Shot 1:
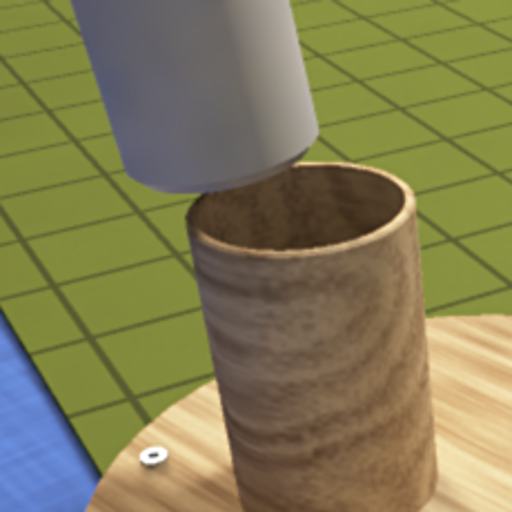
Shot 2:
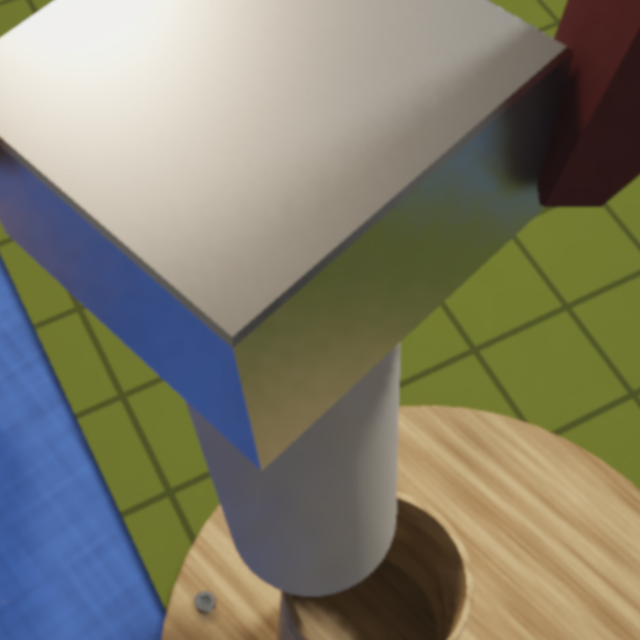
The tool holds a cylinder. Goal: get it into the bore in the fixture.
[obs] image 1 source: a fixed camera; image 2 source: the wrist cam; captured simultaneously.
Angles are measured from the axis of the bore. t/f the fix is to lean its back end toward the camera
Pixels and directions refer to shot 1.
true
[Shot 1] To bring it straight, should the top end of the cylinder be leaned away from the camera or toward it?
Lean it 2 degrees toward the camera.
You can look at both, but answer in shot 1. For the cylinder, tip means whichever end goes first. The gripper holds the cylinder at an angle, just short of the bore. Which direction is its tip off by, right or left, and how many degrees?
Right, 6 degrees
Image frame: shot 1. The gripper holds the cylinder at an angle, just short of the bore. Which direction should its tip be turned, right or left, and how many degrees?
Left, 6 degrees
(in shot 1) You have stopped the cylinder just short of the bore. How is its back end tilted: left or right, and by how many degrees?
Left, 6°
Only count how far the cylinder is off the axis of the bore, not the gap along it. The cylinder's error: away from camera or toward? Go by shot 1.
Away from the camera.
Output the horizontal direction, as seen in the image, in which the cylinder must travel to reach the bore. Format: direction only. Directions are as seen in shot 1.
right
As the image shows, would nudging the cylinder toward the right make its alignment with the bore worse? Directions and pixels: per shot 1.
No
